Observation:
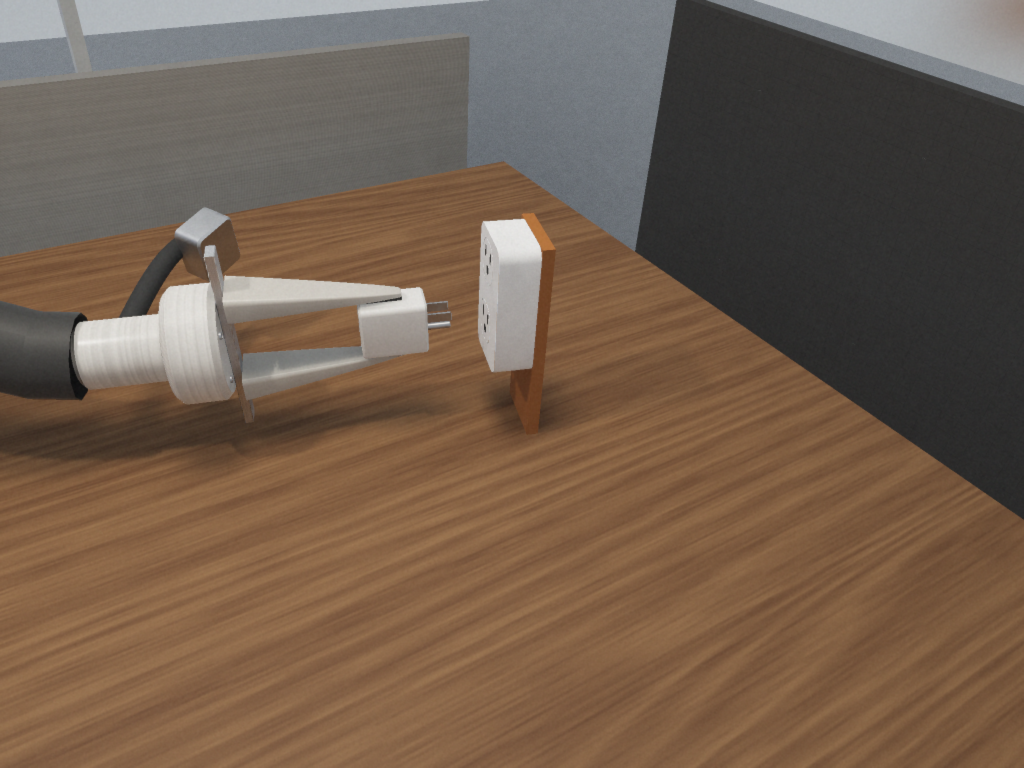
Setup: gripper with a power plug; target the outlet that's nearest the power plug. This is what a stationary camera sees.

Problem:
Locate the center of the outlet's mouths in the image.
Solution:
(485, 320)

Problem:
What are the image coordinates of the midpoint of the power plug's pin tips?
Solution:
(449, 316)

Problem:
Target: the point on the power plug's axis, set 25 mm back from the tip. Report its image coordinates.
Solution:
(412, 320)

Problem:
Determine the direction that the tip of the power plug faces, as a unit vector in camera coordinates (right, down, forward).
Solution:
[0.98, -0.12, 0.18]

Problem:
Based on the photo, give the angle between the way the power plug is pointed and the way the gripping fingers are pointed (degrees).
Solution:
0

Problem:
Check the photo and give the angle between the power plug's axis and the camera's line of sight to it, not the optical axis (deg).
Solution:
83

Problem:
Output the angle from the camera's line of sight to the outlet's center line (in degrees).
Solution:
78

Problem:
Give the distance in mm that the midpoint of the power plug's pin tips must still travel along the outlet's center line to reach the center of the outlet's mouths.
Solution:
23.6 mm

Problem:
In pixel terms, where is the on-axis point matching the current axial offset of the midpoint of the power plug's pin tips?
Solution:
(450, 323)

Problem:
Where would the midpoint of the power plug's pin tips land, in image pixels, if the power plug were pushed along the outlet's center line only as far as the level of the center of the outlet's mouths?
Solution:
(484, 313)

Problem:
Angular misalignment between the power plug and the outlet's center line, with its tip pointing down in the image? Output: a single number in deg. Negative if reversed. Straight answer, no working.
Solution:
-1

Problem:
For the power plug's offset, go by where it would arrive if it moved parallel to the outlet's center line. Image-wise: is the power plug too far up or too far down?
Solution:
Too far up

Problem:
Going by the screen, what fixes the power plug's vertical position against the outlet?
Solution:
Bring it lower

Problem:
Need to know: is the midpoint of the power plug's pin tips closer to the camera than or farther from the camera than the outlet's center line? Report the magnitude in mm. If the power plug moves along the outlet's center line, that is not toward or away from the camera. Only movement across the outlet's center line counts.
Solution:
Can't tell exactly from this view: somewhere between 4.0 mm closer and 11.0 mm farther. I'd look again from closer, or from another side.
